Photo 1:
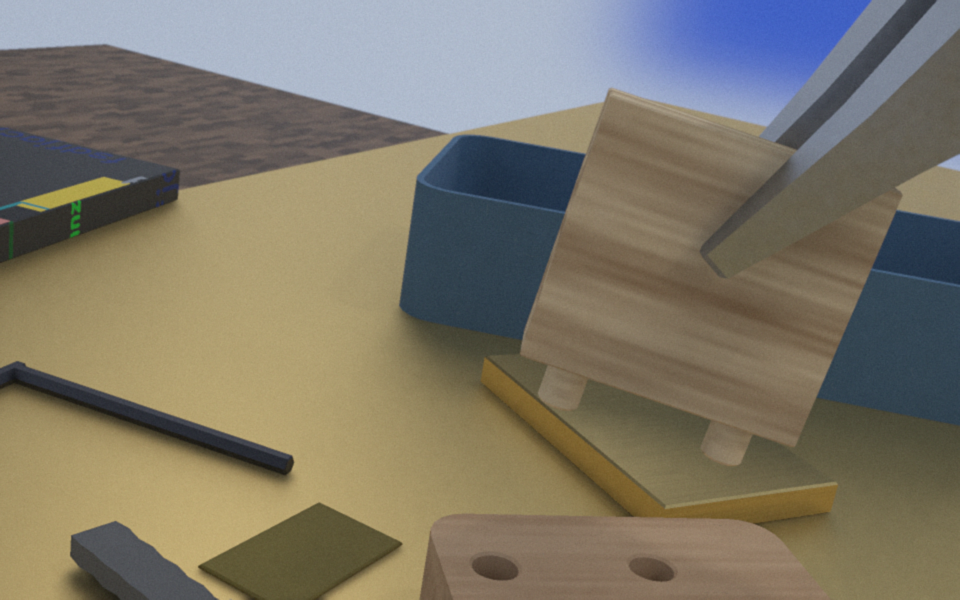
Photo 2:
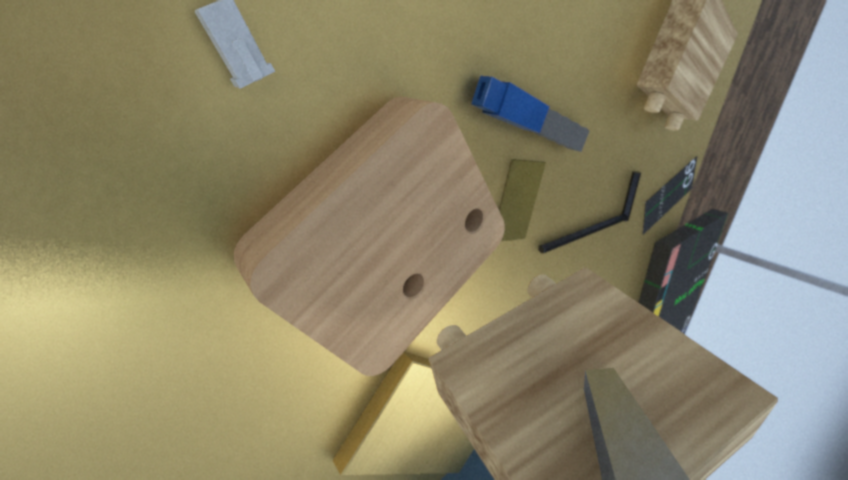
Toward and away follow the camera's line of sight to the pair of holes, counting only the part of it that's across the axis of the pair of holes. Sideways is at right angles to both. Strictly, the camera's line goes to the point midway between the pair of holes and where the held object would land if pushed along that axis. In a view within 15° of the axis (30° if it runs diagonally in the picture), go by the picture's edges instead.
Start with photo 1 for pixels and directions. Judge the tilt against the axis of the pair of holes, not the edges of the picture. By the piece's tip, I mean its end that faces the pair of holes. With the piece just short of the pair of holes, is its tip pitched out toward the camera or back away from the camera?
Out toward the camera
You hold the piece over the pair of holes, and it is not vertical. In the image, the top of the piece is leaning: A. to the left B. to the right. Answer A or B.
B
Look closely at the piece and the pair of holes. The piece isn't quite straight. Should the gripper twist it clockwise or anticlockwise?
anticlockwise
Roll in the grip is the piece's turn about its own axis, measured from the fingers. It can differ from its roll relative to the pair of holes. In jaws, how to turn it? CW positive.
-2°
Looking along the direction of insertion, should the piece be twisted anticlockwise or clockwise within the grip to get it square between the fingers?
anticlockwise
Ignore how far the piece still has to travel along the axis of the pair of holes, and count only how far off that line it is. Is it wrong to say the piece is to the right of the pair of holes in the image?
No
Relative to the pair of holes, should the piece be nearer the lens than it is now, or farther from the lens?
Nearer
